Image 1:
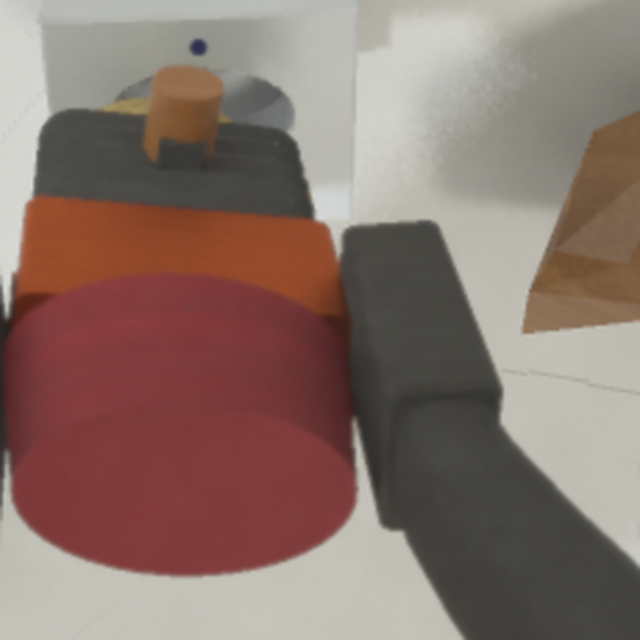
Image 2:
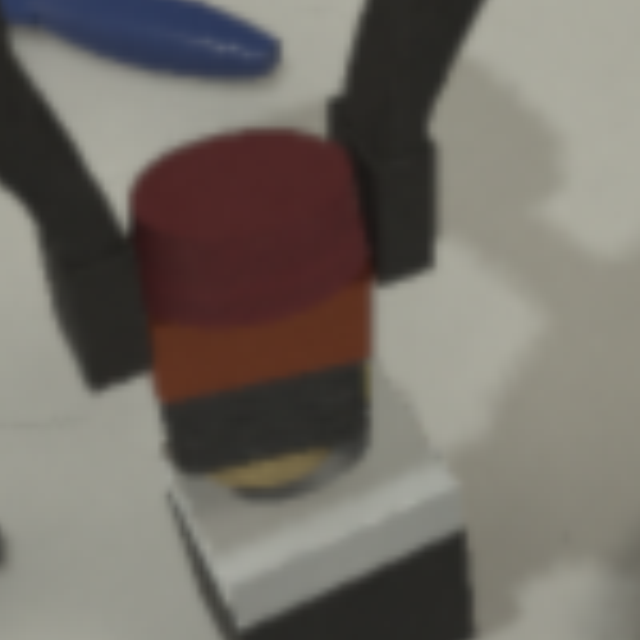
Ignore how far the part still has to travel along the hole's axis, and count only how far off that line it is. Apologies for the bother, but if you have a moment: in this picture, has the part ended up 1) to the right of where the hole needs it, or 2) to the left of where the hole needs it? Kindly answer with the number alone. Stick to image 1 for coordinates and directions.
2

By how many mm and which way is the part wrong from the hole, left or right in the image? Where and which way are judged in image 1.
4 mm left

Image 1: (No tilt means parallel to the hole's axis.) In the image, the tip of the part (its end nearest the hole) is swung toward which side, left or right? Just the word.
left

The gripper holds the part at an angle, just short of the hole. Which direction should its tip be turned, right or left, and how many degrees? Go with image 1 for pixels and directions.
Right, 4 degrees

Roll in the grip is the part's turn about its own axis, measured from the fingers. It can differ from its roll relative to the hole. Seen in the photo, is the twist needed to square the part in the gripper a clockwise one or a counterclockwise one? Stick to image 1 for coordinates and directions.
It's a counterclockwise twist.

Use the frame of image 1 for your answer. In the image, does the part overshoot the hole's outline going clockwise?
Yes.

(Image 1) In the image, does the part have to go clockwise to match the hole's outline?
No.
